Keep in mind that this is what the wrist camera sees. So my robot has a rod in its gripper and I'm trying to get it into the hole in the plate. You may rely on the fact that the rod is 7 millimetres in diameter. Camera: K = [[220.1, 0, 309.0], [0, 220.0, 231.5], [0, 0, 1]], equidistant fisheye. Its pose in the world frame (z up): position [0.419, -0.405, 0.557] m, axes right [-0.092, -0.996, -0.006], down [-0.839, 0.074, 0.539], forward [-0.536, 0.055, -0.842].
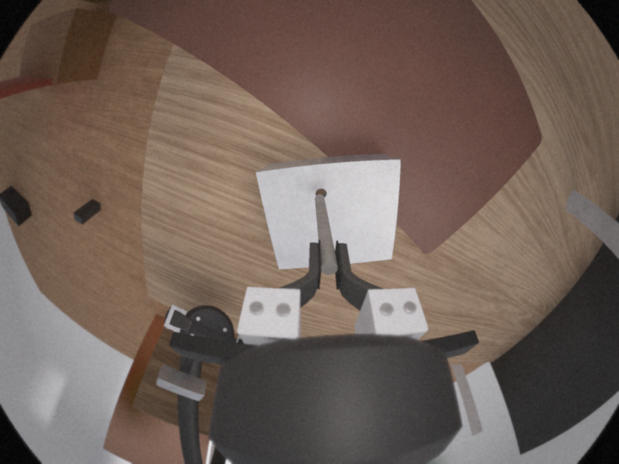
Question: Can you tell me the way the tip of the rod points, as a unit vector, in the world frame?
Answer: [-0.04, 0.02, -1.00]
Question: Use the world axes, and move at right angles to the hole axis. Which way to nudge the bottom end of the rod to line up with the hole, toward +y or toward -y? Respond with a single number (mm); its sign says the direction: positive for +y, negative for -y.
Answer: -1.4
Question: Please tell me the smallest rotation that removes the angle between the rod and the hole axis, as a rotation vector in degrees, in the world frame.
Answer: [-1, -2, 0]
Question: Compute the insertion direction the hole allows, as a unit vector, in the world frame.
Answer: [0.00, 0.00, -1.00]
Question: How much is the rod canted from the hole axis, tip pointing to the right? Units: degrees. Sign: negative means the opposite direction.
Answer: -1.3
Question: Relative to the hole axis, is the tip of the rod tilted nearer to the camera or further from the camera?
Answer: Further
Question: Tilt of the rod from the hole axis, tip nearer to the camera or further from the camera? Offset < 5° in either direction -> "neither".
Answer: neither
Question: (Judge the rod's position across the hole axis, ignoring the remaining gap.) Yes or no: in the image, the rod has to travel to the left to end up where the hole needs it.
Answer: No
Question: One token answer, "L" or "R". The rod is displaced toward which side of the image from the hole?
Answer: L
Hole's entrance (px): (321, 193)
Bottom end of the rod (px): (319, 199)
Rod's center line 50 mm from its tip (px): (324, 235)
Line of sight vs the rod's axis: 21.7°
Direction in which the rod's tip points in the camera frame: [-0.01, -0.50, 0.87]
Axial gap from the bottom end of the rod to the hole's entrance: 8.5 mm
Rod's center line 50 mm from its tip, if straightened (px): (322, 238)
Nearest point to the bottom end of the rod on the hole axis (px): (321, 198)
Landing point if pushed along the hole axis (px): (319, 194)
